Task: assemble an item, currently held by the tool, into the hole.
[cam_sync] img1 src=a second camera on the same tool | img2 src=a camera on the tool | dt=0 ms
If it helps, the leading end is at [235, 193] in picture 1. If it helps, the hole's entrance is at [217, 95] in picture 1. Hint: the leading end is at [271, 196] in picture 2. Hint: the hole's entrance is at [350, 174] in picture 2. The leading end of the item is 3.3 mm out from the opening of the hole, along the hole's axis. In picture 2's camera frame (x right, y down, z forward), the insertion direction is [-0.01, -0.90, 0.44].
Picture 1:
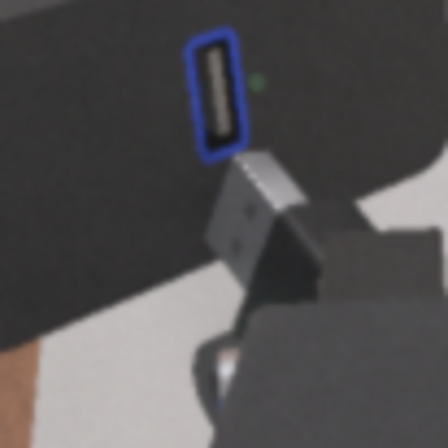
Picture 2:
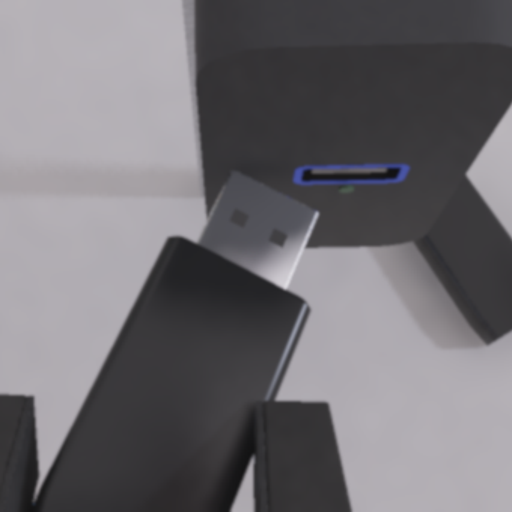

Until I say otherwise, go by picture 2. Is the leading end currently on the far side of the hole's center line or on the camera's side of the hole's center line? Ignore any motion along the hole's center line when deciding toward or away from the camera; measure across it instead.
Camera's side

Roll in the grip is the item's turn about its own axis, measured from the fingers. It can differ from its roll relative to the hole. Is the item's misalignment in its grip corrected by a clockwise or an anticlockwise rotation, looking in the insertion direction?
Anticlockwise

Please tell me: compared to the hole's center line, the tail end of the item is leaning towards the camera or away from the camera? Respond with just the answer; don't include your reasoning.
Towards

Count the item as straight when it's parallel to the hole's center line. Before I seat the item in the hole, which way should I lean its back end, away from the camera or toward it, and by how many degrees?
Away from the camera, by 12 degrees.

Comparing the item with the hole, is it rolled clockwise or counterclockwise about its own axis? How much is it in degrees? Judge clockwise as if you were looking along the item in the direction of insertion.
Clockwise, 11 degrees

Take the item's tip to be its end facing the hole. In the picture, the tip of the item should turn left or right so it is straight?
left

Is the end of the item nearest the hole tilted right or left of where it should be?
right
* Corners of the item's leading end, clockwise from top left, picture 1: [233, 152], [267, 149], [236, 232], [202, 237]
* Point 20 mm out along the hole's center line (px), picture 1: [335, 130]
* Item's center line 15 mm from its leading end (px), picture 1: [303, 283]
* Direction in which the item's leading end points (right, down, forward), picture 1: [-0.54, -0.61, 0.58]
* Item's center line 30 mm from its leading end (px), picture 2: [170, 419]
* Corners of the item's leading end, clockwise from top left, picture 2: [233, 167], [319, 211], [309, 224], [225, 181]
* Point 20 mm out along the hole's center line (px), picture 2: [363, 332]
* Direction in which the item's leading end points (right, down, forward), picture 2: [0.42, -0.75, 0.51]
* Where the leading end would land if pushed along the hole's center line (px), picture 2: [270, 171]
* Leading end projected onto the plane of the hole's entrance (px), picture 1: [217, 187]
